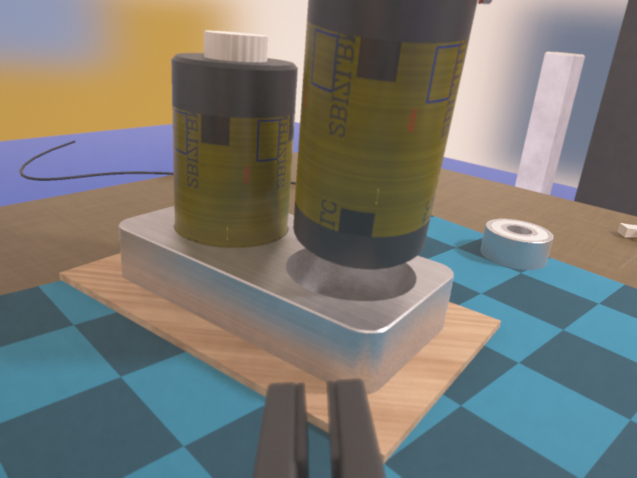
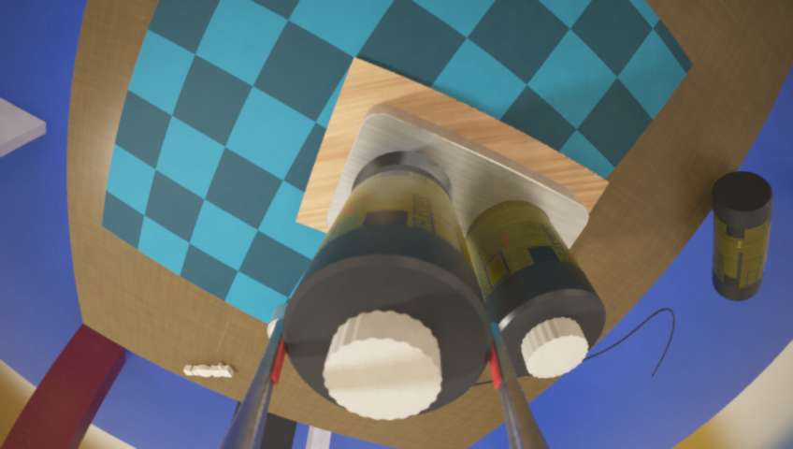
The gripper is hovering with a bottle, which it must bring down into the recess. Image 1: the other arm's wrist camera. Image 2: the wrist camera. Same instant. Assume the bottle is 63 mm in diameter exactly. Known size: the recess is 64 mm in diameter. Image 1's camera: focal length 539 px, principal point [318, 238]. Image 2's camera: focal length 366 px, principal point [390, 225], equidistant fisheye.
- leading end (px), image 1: [358, 234]
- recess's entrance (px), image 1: [351, 269]
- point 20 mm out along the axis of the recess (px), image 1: [355, 231]
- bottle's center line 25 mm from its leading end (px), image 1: [365, 187]
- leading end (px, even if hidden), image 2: [399, 216]
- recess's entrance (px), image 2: [402, 199]
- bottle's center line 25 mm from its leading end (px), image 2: [398, 233]
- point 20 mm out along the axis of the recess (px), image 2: [402, 215]
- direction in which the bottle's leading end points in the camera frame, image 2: [0.06, -0.36, 0.93]
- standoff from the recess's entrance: 18.0 mm
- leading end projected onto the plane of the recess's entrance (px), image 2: [399, 203]
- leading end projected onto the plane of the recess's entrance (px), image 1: [354, 268]
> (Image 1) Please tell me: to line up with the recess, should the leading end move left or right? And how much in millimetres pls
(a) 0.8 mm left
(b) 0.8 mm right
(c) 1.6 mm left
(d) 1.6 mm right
c
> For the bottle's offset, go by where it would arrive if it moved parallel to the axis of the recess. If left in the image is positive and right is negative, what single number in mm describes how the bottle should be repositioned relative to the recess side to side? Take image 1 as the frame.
+1.6 mm
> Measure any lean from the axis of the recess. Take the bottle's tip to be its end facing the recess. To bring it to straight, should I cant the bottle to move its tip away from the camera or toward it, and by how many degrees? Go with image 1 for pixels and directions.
Tip toward the camera, 9.4°
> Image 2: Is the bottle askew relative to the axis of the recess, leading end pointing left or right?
right
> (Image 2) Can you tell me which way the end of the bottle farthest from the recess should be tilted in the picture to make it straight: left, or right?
Right
